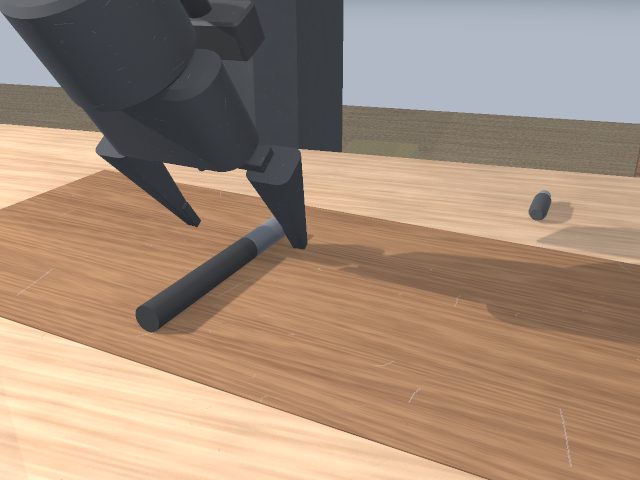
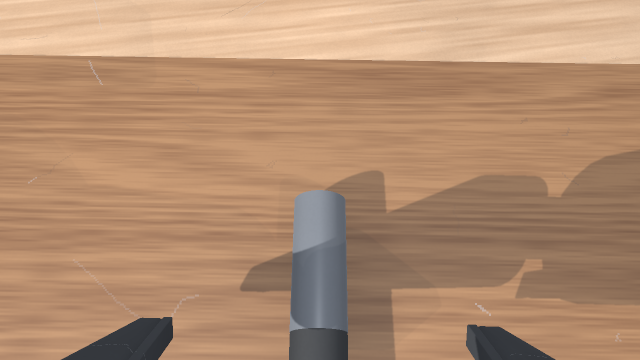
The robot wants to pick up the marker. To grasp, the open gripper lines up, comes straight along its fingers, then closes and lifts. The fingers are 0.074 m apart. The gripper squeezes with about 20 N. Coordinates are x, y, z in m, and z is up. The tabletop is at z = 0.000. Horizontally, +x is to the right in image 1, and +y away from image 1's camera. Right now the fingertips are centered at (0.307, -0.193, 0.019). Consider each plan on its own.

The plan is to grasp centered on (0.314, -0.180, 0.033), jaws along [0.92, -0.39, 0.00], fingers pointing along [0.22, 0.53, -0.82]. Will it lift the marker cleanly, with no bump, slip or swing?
No.

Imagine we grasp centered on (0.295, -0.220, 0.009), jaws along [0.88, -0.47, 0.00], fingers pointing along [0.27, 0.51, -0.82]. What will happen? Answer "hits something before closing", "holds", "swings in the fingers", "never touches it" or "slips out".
holds

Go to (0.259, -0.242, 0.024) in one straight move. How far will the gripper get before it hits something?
All the way
